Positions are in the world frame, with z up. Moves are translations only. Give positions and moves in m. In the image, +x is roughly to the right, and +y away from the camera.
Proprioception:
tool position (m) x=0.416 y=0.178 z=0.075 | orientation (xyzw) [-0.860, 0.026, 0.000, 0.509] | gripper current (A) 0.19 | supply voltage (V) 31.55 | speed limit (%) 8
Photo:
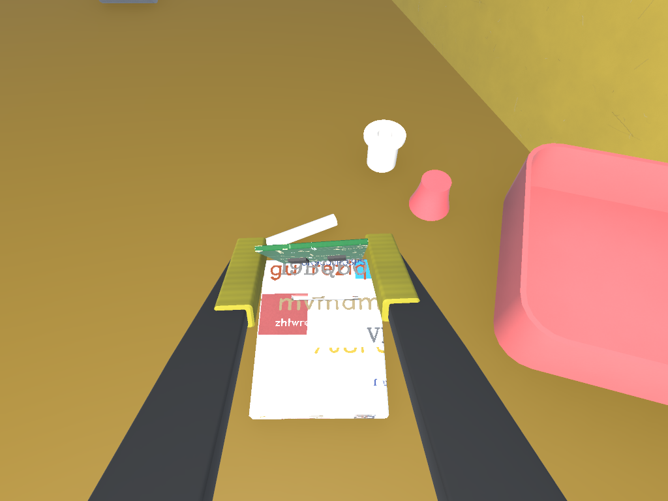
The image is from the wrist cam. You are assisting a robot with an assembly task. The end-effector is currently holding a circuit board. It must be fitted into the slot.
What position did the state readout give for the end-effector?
x=0.416 y=0.178 z=0.075
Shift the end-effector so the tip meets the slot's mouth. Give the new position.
x=0.416 y=0.179 z=0.037
